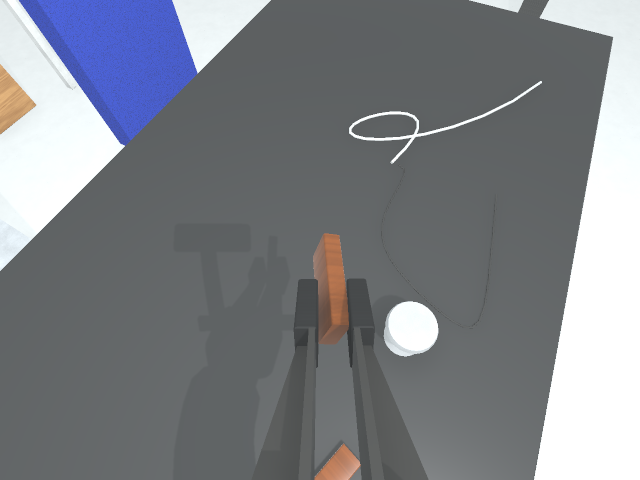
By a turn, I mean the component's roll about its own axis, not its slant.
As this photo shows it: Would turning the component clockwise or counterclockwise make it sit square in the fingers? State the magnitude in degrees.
Counterclockwise, 16.9°
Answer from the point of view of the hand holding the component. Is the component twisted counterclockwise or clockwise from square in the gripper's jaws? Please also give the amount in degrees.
Clockwise, 16.9°
